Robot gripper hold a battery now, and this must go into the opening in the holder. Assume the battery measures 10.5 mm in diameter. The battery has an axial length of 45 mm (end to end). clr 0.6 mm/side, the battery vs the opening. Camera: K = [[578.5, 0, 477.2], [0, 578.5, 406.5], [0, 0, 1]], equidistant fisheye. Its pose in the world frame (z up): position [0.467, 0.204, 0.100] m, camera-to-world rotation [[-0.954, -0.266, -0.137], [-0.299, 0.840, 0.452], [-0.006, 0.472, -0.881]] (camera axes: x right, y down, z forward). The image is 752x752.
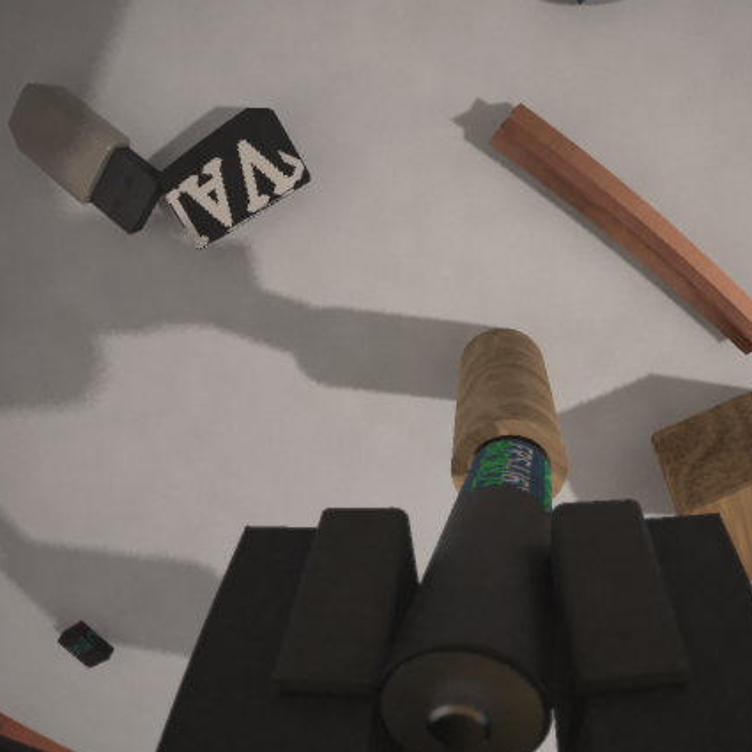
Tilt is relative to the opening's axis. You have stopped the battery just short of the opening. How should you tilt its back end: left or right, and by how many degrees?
Right, 5°
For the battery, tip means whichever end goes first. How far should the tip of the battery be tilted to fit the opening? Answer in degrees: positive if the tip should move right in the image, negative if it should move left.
-5°
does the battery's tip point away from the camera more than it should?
yes
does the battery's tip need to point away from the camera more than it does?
no
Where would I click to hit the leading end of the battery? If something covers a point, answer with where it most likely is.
(510,478)
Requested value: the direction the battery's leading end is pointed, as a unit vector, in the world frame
[-0.19, 0.24, -0.95]
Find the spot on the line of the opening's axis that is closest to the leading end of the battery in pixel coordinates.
(511,497)
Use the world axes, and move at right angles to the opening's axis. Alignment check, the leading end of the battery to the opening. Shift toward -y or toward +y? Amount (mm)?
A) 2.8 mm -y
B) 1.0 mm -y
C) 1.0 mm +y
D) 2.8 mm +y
D
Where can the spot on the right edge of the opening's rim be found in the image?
(551,467)
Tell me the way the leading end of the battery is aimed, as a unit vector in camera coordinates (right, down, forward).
[0.11, -0.20, 0.97]
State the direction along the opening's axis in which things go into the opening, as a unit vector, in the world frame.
[0.00, 0.00, -1.00]
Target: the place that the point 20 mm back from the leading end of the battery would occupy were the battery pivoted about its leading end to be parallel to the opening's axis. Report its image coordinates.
(518,594)
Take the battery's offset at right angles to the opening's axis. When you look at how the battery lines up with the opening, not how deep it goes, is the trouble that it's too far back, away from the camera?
No
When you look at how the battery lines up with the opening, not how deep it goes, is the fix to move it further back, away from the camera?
Yes
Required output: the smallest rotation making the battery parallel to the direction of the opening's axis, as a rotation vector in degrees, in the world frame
[-14, -11, 0]
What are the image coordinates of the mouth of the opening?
(509,470)
